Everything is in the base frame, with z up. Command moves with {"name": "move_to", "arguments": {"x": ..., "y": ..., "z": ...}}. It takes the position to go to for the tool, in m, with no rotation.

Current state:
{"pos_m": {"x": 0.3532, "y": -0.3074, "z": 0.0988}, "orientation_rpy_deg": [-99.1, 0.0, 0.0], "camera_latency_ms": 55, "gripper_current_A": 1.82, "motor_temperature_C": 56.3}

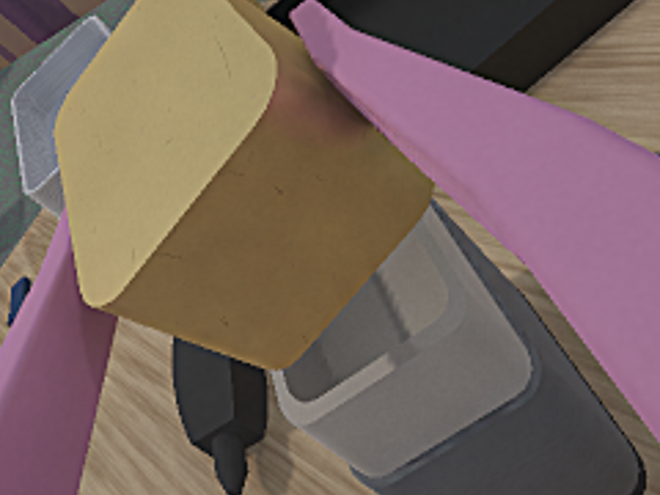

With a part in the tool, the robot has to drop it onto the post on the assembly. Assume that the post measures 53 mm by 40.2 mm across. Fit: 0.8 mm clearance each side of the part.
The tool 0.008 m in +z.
{"name": "move_to", "arguments": {"x": 0.3532, "y": -0.3074, "z": 0.1068}}
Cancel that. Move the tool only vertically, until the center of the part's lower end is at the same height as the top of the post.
{"name": "move_to", "arguments": {"x": 0.3532, "y": -0.3074, "z": 0.0753}}
